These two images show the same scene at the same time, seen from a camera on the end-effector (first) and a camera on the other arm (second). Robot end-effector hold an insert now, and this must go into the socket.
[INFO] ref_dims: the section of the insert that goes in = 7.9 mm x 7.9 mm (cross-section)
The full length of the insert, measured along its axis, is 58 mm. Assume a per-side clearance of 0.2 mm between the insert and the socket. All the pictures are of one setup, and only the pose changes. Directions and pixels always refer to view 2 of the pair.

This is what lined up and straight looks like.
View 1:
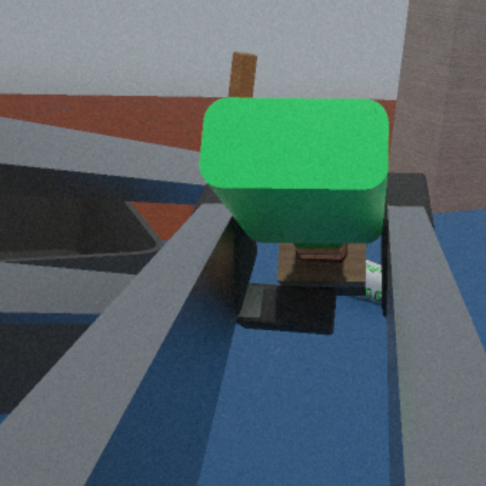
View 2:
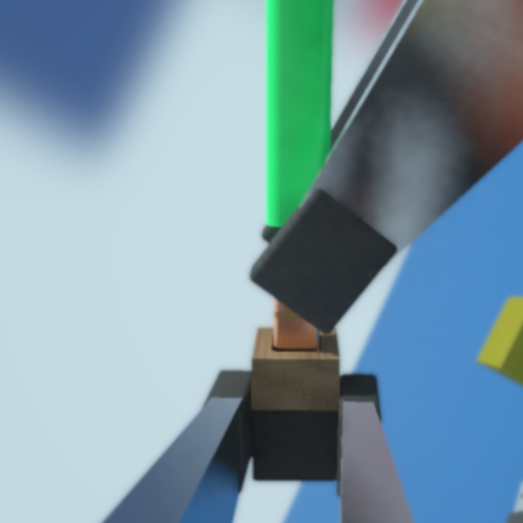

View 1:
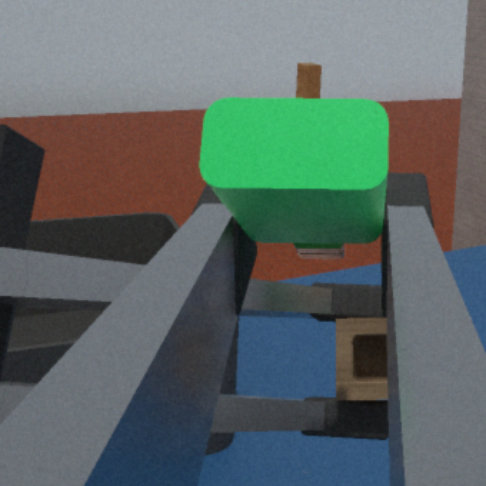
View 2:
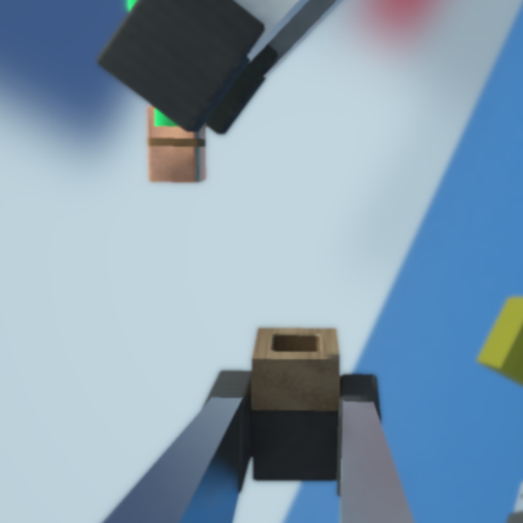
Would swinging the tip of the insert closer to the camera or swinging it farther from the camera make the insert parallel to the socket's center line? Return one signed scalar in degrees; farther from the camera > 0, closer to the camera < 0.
5.5
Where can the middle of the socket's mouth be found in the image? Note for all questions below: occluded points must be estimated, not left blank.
(296, 342)
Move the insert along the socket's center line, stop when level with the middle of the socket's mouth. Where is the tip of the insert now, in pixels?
(184, 354)
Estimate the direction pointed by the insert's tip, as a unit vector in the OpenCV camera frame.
[-0.02, 0.99, 0.16]

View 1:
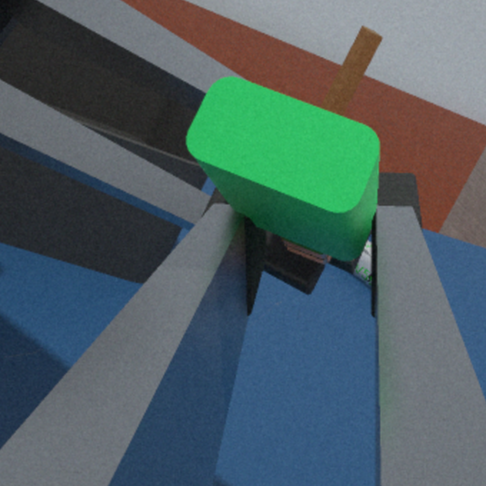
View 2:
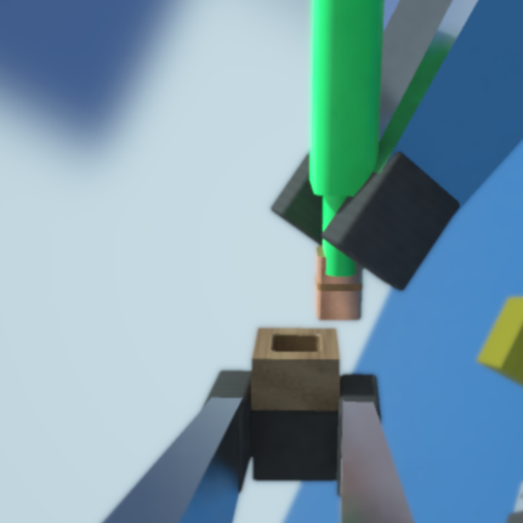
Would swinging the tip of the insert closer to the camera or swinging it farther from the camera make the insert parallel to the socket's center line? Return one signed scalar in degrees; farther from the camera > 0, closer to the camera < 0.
0.0
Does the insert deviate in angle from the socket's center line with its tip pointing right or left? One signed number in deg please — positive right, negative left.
0.0
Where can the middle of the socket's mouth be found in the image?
(296, 342)
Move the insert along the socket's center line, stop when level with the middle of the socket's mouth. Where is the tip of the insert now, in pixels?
(337, 341)
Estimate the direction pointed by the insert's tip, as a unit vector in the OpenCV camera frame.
[-0.02, 0.97, 0.25]

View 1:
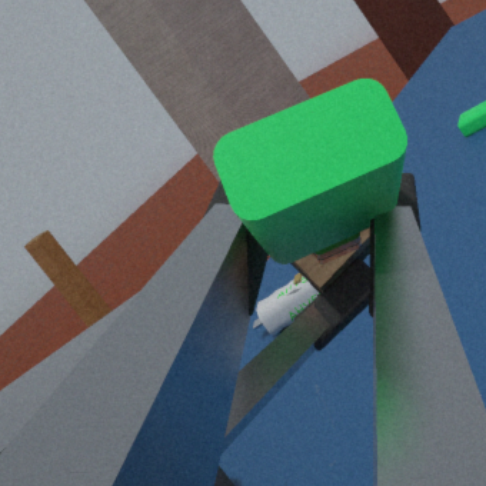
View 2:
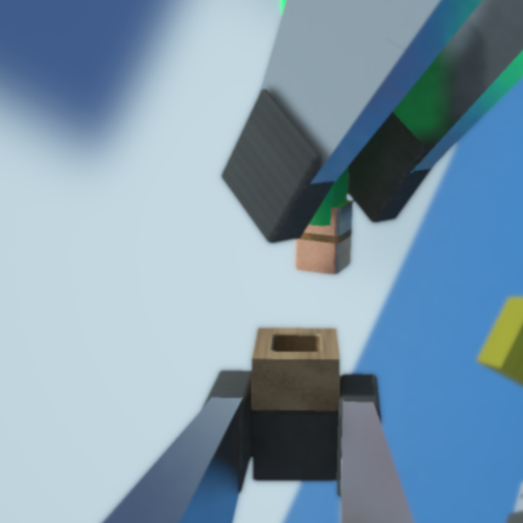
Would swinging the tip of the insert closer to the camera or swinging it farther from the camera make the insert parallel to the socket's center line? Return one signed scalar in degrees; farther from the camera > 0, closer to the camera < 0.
-0.4
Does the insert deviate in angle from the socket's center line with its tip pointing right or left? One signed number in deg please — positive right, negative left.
-0.4
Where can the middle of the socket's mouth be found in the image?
(296, 342)
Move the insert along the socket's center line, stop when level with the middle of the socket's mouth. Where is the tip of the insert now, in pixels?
(321, 343)
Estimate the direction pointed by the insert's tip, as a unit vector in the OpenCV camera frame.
[-0.03, 0.97, 0.26]

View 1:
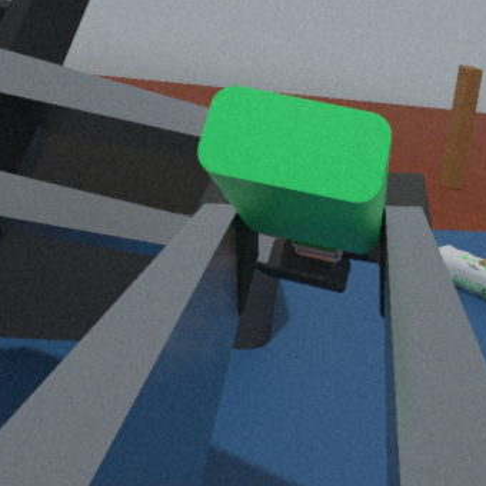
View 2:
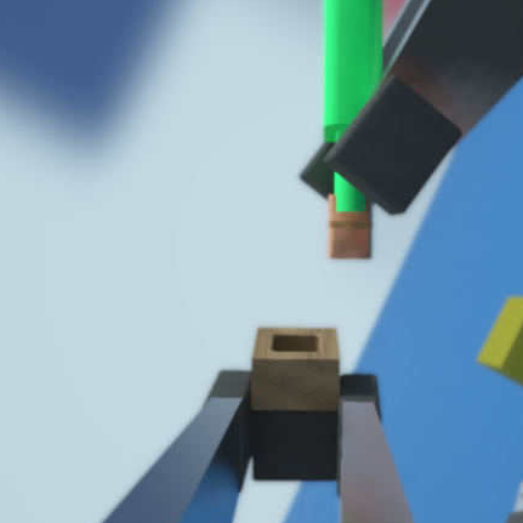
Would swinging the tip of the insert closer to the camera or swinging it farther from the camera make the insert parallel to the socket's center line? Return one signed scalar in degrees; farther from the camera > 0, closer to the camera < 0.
14.1
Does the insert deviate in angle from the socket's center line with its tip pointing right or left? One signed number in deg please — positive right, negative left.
0.7
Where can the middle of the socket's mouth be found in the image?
(296, 342)
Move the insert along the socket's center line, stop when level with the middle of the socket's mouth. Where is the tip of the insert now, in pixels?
(347, 329)
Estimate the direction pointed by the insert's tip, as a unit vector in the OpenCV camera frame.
[-0.01, 1.00, 0.01]

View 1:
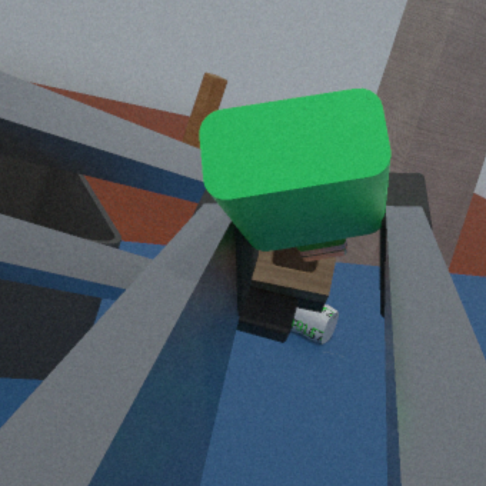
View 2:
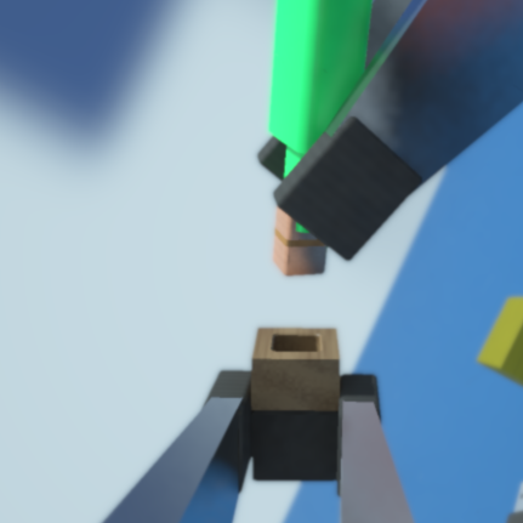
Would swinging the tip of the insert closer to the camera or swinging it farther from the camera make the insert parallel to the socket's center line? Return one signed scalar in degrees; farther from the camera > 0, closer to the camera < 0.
-5.8
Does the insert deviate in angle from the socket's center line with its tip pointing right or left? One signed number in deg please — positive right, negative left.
-4.1
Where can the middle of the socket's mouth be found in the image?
(296, 342)
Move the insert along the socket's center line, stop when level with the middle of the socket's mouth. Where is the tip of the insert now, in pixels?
(297, 334)
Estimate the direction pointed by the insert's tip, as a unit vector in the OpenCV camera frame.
[-0.10, 0.93, 0.34]
